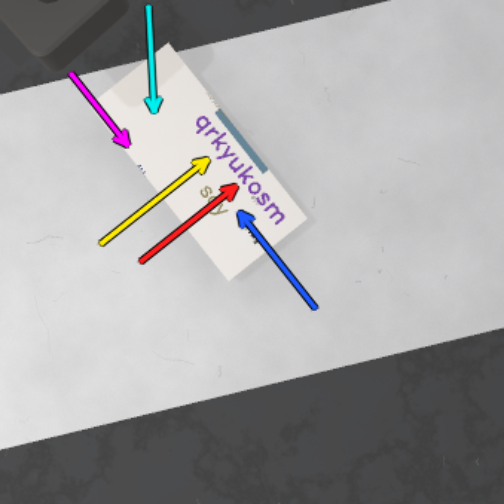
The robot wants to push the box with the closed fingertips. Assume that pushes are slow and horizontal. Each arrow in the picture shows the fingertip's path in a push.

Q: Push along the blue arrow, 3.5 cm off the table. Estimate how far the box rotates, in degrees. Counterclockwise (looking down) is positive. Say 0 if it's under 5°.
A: 0
